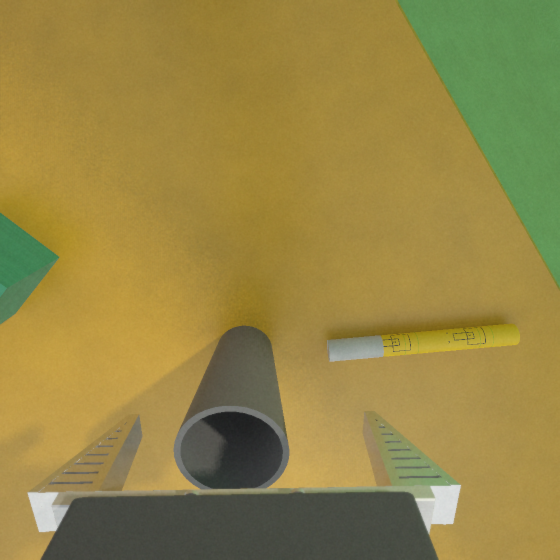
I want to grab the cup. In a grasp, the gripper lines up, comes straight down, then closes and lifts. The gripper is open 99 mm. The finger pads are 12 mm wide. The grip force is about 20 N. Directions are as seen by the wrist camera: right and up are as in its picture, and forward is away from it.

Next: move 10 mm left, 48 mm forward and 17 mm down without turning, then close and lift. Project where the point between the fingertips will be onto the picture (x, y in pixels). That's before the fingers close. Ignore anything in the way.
(241, 424)

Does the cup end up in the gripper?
Yes.
